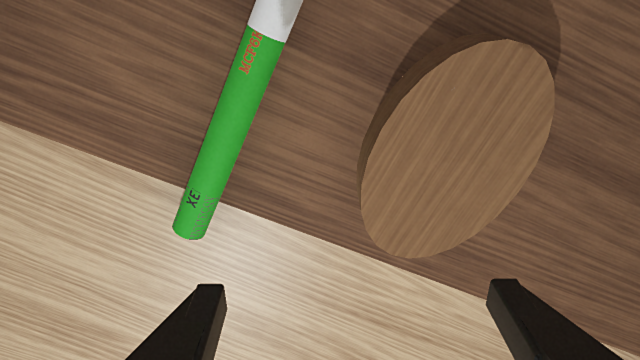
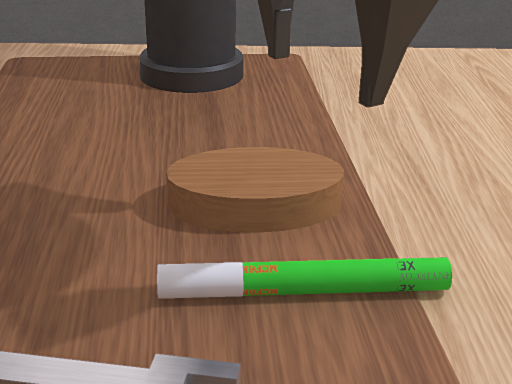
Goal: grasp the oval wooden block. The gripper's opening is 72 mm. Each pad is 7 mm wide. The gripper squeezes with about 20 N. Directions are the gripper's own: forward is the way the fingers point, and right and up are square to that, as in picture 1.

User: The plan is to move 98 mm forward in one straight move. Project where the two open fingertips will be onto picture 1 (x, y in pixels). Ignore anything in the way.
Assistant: (265, 159) and (411, 156)

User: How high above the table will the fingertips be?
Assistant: -8 mm

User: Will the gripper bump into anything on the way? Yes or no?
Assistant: Yes

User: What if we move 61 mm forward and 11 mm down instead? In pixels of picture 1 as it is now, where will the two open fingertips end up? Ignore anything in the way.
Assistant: (257, 217) and (428, 215)

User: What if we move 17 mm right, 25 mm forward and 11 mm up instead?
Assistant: (289, 215) and (515, 211)
